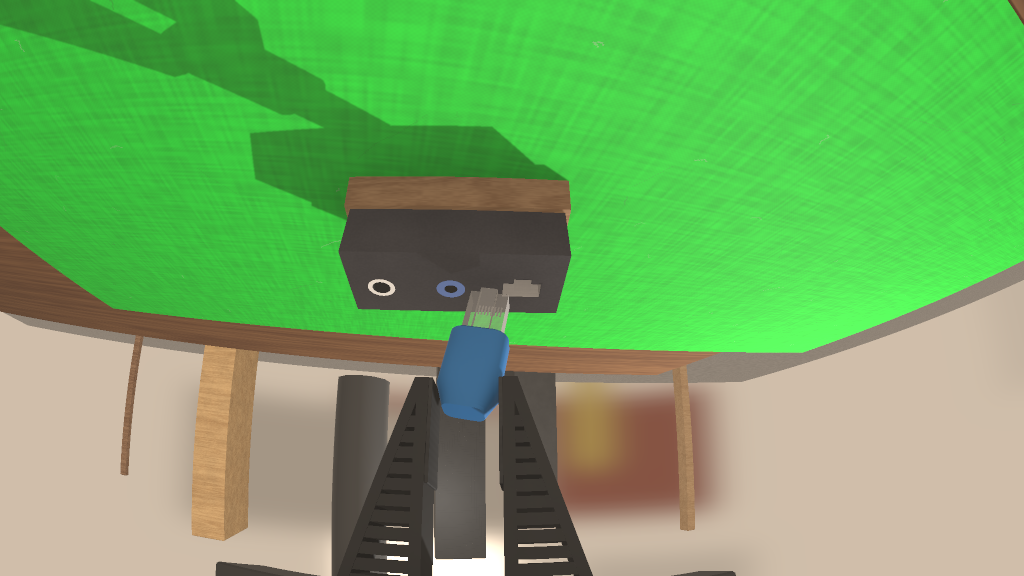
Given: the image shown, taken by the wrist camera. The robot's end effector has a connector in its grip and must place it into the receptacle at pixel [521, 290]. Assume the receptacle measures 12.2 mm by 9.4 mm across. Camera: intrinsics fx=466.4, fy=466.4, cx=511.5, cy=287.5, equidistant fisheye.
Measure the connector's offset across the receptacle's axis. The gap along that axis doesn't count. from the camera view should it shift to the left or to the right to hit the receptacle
to the right

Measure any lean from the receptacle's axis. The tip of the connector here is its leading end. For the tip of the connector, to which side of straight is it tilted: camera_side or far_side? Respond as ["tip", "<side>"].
["tip", "far_side"]

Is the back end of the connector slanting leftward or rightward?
It slants leftward.

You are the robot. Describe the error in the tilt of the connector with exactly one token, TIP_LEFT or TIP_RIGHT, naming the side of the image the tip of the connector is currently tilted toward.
TIP_RIGHT

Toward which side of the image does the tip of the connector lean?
Right

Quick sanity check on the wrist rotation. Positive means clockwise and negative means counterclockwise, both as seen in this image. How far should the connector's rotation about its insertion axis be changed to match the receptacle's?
6°

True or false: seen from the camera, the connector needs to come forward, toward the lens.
False
